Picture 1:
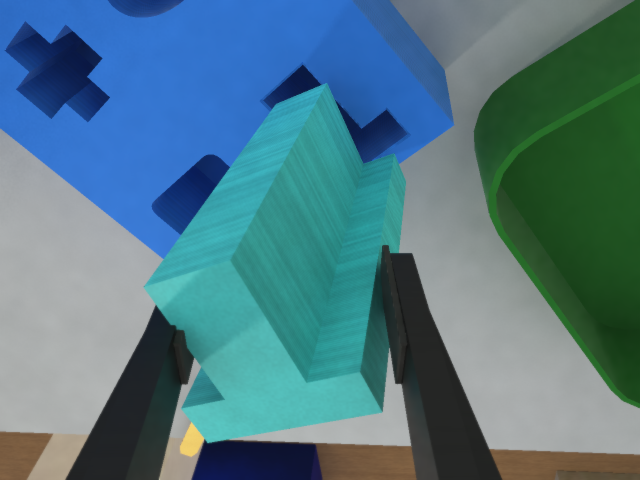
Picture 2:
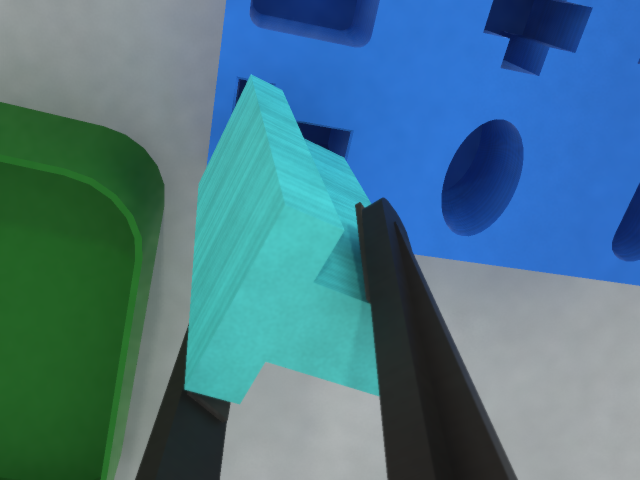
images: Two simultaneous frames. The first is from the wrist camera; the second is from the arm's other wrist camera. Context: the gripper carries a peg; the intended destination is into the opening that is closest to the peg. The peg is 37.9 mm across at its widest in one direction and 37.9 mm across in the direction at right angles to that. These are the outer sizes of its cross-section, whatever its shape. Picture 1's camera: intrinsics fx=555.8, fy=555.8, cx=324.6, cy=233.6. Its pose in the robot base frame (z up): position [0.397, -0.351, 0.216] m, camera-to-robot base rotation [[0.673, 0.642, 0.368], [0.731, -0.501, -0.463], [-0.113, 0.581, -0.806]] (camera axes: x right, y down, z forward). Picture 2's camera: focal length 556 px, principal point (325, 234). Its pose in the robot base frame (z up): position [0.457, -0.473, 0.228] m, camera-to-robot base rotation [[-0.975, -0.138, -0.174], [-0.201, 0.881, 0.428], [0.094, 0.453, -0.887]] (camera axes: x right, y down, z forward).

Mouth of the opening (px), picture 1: (323, 127)
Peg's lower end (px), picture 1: (327, 148)
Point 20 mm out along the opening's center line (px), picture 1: (315, 156)
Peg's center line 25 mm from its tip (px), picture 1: (312, 185)
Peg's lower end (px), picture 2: (279, 156)
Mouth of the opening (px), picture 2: (288, 148)
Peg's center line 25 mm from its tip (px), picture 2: (288, 187)
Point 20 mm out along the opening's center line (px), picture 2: (291, 169)
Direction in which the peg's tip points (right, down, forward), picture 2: [-0.17, -0.46, 0.87]
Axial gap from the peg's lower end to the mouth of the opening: 10.0 mm
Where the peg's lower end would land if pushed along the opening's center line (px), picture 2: (278, 146)
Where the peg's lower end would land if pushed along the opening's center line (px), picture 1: (330, 134)
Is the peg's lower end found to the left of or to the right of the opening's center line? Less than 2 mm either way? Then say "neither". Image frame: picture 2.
Left
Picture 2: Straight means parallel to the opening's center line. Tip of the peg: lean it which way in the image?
Right
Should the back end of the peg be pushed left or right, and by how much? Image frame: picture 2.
Left, 4.5°
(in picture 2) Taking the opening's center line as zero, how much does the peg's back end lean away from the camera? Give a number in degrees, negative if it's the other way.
1.1
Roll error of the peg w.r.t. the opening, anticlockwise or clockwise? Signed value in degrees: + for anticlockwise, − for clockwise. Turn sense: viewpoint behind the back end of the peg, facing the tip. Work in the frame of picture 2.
-17.2
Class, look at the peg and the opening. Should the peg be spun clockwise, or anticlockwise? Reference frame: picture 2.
anticlockwise
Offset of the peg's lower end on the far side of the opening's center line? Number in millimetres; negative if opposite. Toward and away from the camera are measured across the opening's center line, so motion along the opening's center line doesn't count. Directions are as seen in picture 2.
-0.8
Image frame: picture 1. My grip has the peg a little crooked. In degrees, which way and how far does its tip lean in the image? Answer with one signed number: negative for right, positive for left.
-3.8°
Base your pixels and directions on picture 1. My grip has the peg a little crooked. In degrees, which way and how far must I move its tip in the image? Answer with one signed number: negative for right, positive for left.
3.8°
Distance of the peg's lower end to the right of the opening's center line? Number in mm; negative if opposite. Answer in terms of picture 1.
2.8
